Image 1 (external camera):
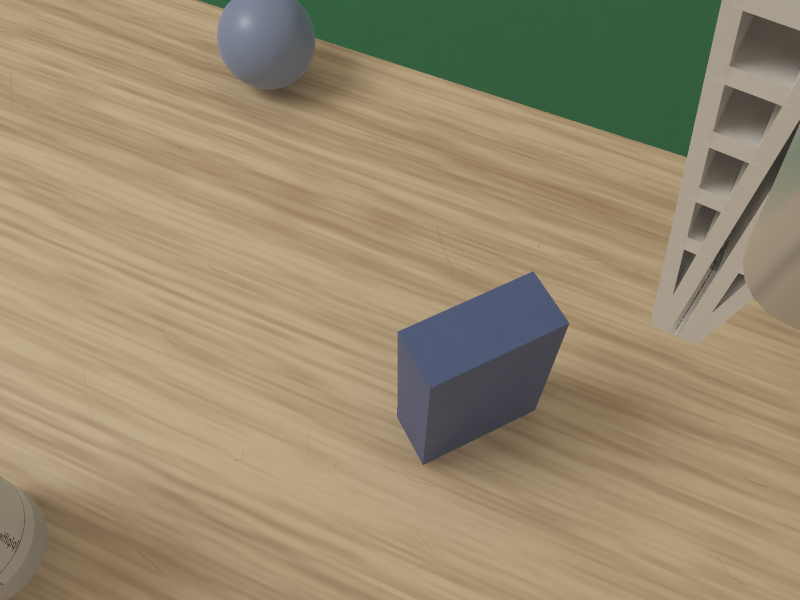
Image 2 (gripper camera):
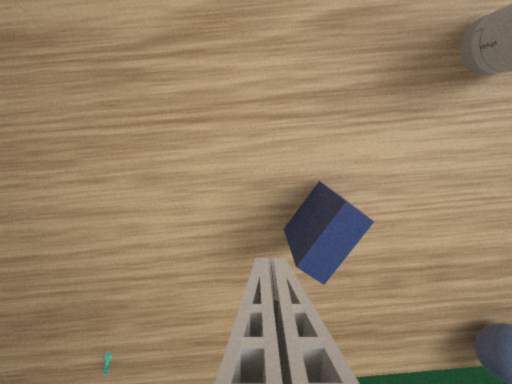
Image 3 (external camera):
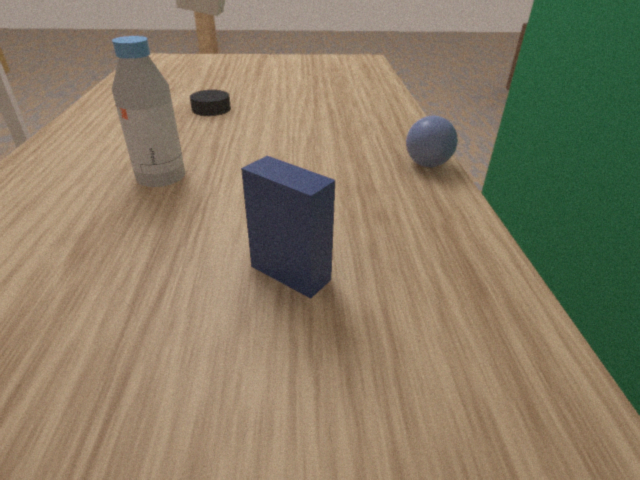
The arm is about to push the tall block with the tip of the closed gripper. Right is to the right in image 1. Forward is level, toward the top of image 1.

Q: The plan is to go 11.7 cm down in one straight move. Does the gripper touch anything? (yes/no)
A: no
